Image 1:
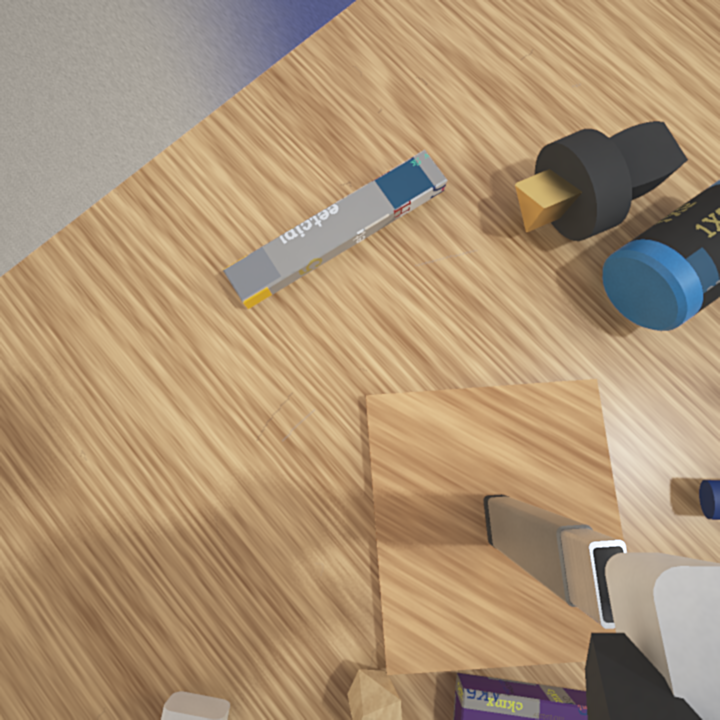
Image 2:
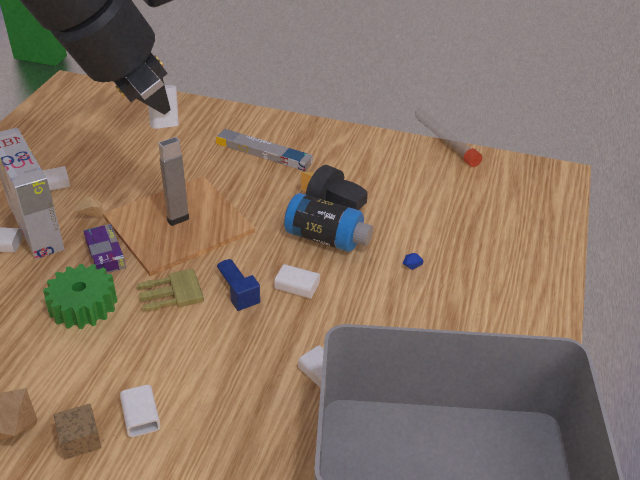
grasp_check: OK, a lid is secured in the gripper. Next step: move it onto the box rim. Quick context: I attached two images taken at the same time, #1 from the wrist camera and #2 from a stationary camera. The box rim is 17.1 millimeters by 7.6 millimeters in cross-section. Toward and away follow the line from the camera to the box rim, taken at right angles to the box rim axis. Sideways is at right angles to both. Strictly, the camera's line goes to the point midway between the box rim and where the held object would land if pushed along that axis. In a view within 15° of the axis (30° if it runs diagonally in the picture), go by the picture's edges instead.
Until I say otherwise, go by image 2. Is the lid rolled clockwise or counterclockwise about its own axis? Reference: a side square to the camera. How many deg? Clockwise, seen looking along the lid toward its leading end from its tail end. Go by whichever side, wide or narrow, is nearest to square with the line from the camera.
23° counterclockwise

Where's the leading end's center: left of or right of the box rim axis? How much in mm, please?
2.2 mm left

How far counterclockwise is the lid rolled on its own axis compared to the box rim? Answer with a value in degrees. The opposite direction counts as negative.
-2

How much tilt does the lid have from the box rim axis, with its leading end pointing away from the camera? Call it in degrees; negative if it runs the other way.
-19

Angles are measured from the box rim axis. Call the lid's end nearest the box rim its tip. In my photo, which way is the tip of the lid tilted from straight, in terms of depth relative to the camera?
Toward the camera

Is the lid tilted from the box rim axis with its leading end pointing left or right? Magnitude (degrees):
3° left

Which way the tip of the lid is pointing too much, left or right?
It points too much to the left.
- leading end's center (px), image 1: (654, 621)
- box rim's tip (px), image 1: (613, 583)
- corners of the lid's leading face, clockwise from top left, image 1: (601, 552), (681, 552), (716, 700), (626, 694)
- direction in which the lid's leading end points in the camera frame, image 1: [0.30, 0.32, 0.90]
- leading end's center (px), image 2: (164, 125)
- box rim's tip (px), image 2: (169, 141)
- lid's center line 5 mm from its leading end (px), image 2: (164, 119)
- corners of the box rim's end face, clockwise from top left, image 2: (157, 142), (175, 136), (180, 140), (161, 146)
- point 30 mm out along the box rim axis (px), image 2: (165, 110)
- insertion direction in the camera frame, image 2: [-0.03, 0.76, 0.65]
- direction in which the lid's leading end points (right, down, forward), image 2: [-0.01, 0.93, 0.37]
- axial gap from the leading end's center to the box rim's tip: 15.6 mm
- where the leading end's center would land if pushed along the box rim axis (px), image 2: (166, 141)
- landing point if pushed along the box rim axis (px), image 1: (608, 593)

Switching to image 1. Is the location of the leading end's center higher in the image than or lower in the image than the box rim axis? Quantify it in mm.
2.3 mm lower
